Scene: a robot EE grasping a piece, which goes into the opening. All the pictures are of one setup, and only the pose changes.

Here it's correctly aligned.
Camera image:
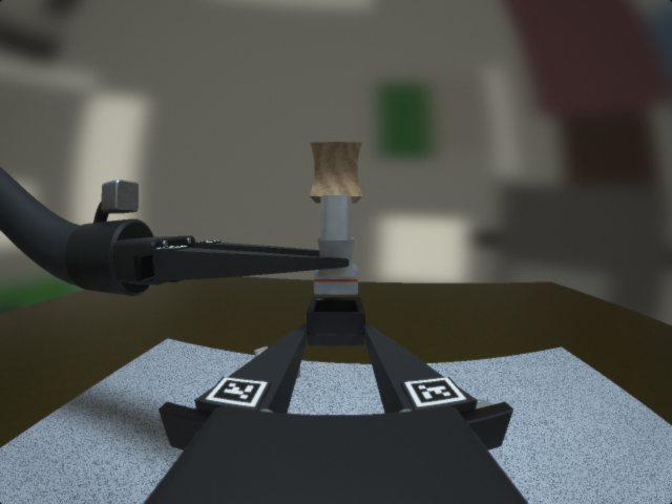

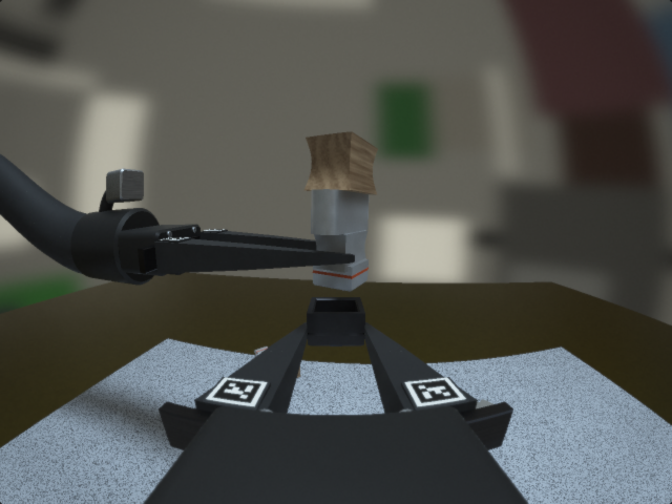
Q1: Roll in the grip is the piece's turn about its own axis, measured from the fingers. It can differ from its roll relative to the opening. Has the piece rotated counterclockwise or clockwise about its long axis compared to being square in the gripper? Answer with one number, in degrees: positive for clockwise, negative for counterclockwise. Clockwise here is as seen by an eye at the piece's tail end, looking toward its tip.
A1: 25

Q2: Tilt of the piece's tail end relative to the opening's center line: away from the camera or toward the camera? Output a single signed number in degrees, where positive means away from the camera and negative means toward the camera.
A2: -4

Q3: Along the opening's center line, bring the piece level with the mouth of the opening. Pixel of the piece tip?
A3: (340, 305)

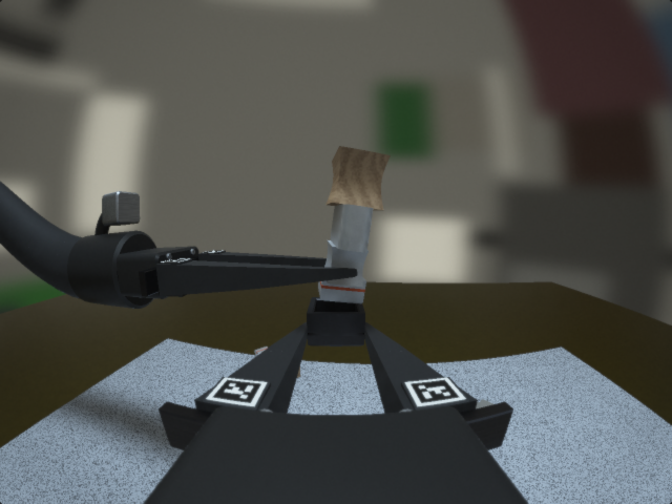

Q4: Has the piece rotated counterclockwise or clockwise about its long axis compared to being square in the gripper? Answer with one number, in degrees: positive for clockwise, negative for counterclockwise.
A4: -7

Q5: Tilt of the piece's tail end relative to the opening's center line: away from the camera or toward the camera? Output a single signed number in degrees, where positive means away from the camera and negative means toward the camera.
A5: -2

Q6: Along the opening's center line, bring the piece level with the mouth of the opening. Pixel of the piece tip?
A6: (338, 305)

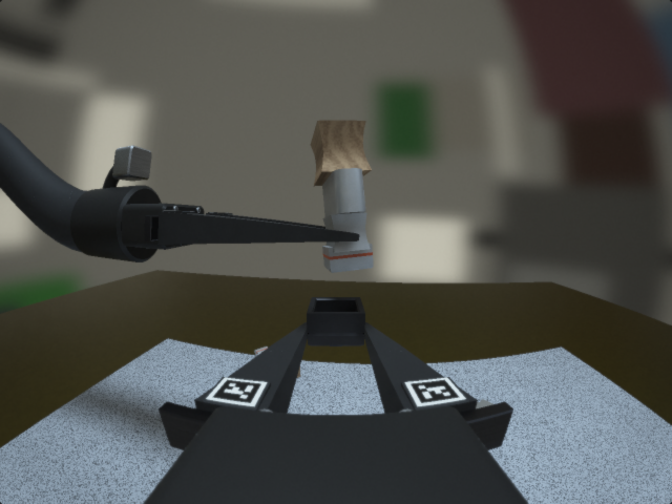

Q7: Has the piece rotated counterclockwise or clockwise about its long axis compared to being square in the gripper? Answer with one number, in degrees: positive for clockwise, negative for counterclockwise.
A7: -11

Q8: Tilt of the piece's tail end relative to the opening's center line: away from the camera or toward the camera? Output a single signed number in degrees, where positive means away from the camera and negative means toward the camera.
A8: 1

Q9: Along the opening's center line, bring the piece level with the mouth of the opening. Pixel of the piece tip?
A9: (347, 304)

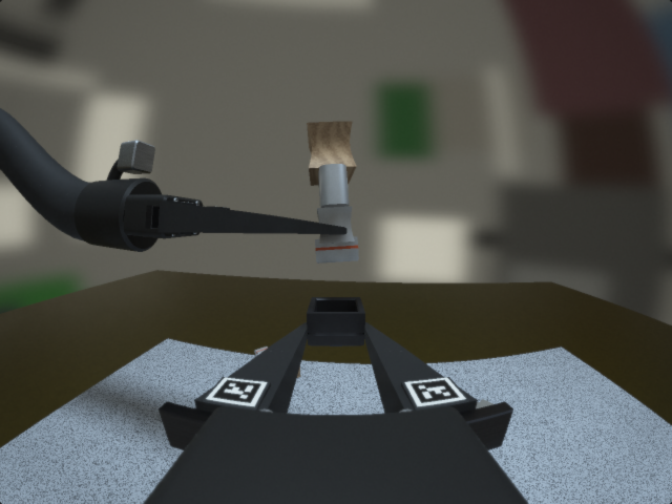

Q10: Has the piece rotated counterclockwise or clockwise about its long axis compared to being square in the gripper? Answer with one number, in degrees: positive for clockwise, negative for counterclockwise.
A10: -4

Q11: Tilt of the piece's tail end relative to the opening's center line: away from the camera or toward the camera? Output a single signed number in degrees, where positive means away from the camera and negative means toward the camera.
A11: 5

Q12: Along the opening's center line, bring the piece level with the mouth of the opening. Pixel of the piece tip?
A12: (336, 301)

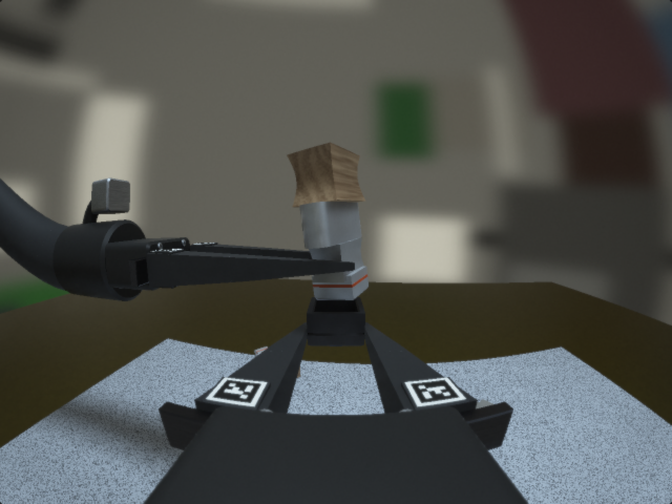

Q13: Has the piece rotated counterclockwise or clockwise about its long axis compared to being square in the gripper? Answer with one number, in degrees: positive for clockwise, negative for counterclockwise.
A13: 30

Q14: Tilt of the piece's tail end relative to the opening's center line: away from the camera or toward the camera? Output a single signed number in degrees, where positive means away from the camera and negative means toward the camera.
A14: -1

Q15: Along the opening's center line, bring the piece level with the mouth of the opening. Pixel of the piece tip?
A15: (342, 305)

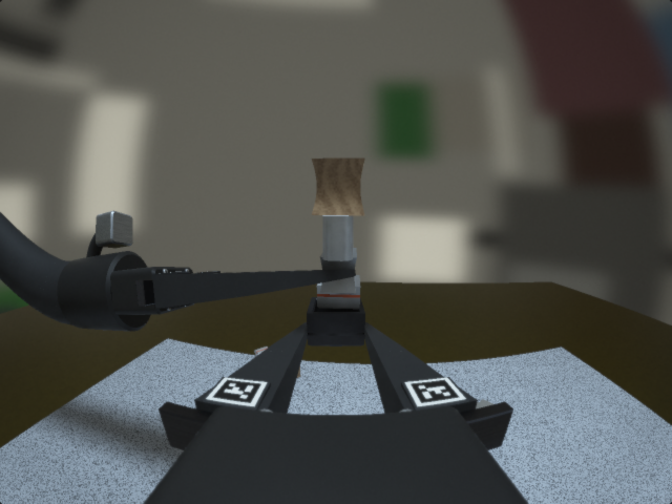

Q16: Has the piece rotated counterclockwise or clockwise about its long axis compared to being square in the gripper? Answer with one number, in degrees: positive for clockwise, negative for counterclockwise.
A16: 8

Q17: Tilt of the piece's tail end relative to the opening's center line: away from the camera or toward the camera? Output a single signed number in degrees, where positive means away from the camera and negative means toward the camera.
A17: -4

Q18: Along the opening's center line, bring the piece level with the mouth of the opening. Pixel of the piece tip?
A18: (339, 303)
